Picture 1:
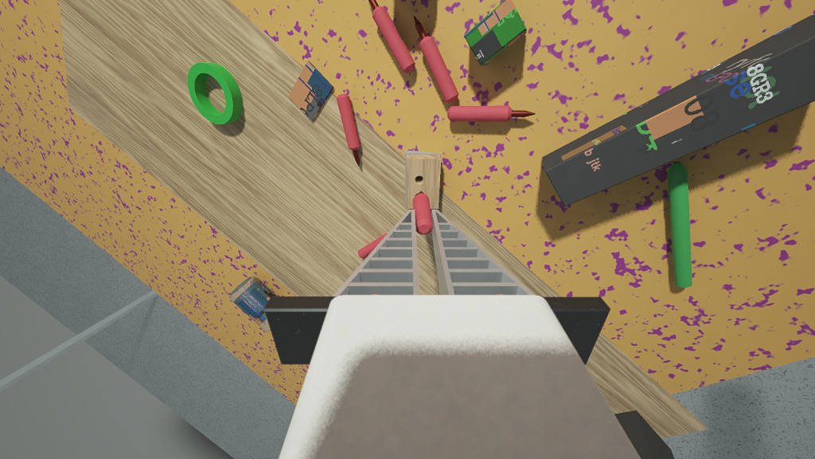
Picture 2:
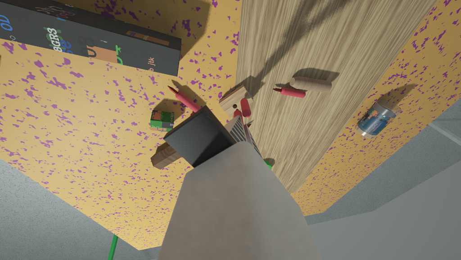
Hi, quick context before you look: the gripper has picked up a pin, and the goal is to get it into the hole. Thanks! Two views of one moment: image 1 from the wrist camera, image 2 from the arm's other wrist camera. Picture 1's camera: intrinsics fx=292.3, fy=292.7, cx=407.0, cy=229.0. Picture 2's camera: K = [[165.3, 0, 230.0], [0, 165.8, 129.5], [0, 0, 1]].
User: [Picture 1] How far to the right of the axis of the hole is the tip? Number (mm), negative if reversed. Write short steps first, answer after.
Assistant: Tip at (420, 191), hole at (419, 180)
Gap along the axis ≈ 13.9 mm
Pushed straight in, it lands at (420, 183)
Its miss has a component of 0.5 px right
Scale that way ≈ 1.45 px/mm
Offset = 0.5 / 1.45 = 0.3 mm
So: 0.3
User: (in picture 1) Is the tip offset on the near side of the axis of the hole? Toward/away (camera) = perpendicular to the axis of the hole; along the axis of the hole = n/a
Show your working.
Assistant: Picture 1: tip at (420, 191), hole at (419, 180)
Picture 2: tip at (237, 108), hole at (235, 106)
Let g be the gap along the axis, d the offset away from picture 1's camera, and s the offset to the right in picture 1
s ≈ 0.4 mm
In picture 1 it looks 7.2 mm out along the axis: 0.33 g + 0.94 d = 7.2
In picture 2 it looks 3.1 mm out along the axis: 0.35 g - 0.56 d - 0.75 s = 3.1
Solving: g = 14.1 mm, d = 2.7 mm
So: No
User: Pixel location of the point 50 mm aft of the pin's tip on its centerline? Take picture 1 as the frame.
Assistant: (423, 227)
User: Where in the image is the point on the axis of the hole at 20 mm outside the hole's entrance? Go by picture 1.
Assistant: (420, 190)
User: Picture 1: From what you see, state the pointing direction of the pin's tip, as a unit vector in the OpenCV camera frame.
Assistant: [0.01, -0.48, 0.88]
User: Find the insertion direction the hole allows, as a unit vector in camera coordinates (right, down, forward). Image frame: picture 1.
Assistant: [0.00, -0.48, 0.88]
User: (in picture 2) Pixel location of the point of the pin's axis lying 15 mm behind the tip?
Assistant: (237, 114)
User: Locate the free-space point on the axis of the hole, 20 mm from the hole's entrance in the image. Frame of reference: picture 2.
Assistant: (235, 112)
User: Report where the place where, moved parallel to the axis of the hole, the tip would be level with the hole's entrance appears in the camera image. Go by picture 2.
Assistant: (236, 104)
